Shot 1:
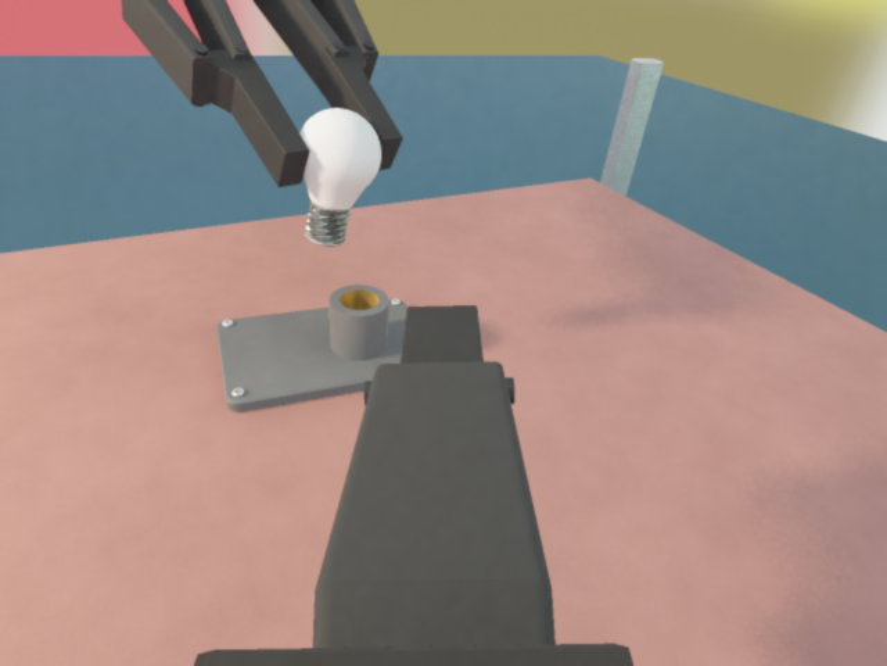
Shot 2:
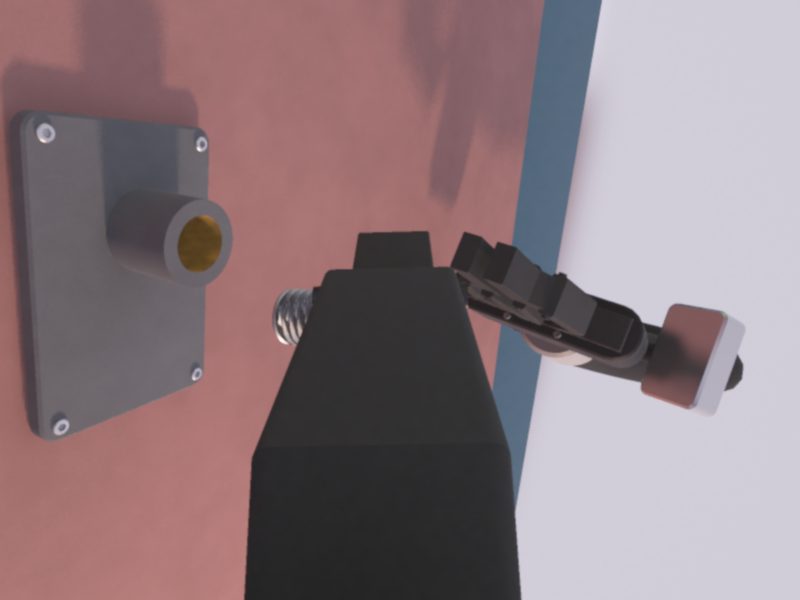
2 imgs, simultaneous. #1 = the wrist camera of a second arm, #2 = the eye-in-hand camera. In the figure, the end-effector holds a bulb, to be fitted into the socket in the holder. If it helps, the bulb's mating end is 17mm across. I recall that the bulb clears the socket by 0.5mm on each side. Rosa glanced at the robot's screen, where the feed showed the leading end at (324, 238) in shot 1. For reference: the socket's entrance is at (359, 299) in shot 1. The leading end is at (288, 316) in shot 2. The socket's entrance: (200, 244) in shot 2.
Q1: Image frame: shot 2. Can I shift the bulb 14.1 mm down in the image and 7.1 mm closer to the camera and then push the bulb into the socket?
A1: No. That move goes the wrong way. Tilt the bulb's tail end 10° down in the image, pivoting on its leading end. Shift the bulb 14.1 mm up in the image and 7.1 mm closer to the camera. Then push it straight in.
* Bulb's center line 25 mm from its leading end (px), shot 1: (334, 181)
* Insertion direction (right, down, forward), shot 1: [-0.09, 0.82, 0.57]
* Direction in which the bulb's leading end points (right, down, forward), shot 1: [-0.26, 0.82, 0.52]
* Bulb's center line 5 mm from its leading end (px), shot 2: (302, 317)
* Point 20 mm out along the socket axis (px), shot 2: (250, 256)
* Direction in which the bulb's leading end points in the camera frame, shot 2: [-0.90, -0.05, 0.44]
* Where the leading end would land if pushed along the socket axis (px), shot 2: (204, 291)
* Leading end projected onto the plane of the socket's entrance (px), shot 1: (326, 306)
